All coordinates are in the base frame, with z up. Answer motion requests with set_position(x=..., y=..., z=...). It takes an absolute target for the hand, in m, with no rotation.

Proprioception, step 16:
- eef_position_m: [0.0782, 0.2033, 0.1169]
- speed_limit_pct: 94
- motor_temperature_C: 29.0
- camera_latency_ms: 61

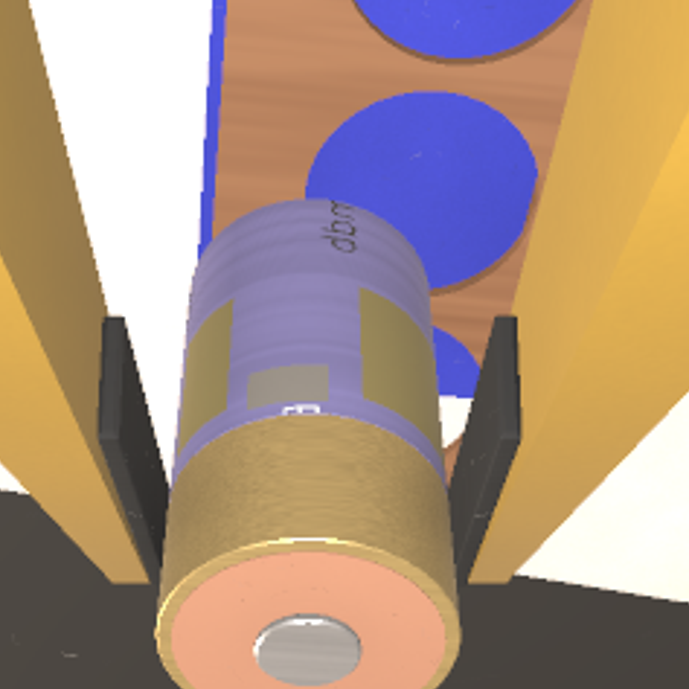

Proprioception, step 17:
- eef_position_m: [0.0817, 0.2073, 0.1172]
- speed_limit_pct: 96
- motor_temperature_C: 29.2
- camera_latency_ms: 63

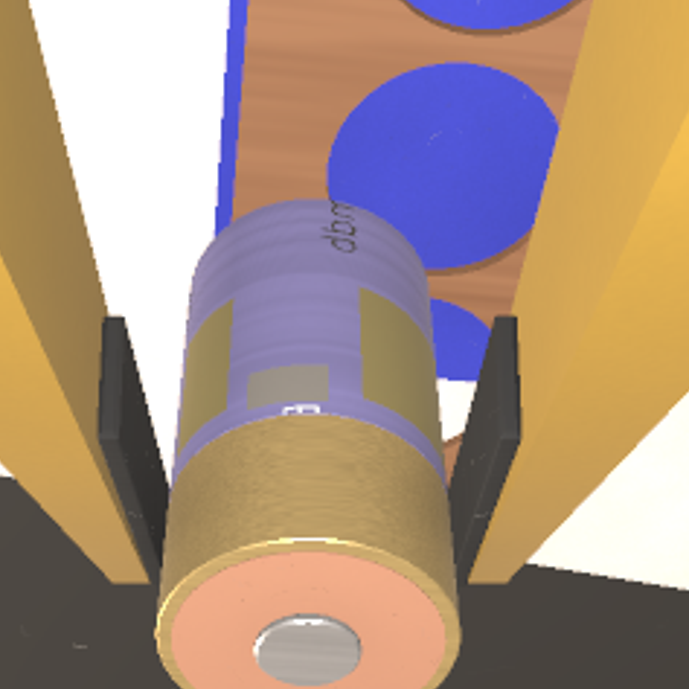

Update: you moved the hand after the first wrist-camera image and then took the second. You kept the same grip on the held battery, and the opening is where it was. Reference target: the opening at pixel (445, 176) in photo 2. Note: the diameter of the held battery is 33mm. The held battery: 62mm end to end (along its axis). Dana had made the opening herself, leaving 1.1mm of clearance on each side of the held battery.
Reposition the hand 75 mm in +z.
set_position(x=0.0817, y=0.2073, z=0.1922)
